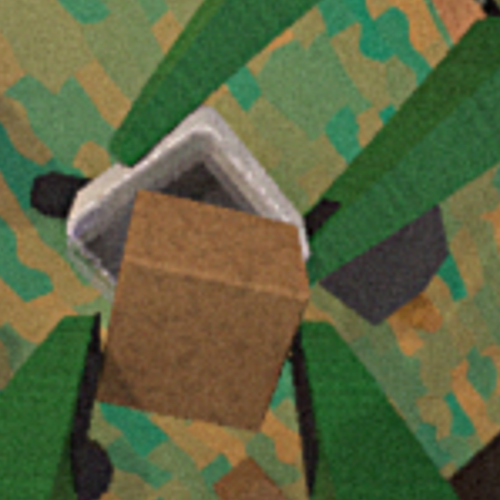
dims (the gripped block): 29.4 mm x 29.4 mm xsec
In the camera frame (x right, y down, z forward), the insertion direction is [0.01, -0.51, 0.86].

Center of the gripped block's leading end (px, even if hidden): [199, 273]
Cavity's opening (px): [187, 265]
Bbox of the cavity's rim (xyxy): [74, 160, 299, 355]
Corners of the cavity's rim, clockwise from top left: [74, 252], [201, 160], [299, 277], [175, 355]
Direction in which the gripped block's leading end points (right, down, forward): [0.01, -0.50, 0.87]
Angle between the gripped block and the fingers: 1°
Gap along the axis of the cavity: 13.1 mm
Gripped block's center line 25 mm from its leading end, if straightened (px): [197, 353]
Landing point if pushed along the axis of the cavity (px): [200, 240]
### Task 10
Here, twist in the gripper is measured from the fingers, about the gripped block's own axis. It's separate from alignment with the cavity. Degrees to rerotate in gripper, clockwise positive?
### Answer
-12°
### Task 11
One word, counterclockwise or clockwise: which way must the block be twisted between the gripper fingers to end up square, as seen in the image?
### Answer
counterclockwise
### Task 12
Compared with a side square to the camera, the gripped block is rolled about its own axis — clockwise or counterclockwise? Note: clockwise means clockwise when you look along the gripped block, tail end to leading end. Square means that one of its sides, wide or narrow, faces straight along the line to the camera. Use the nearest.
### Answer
Clockwise
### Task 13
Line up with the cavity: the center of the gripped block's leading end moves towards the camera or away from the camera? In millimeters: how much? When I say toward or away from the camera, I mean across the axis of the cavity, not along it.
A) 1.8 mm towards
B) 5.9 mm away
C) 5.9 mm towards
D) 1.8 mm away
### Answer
B
